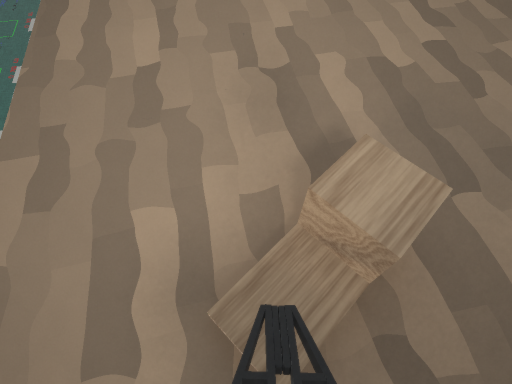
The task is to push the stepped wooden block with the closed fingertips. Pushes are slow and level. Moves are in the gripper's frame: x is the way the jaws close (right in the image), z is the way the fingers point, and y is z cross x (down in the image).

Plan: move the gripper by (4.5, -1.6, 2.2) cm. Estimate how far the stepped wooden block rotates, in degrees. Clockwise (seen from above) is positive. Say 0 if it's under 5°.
-15

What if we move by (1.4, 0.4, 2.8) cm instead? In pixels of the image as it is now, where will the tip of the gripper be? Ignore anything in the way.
(302, 274)

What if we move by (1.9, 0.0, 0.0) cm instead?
(328, 310)
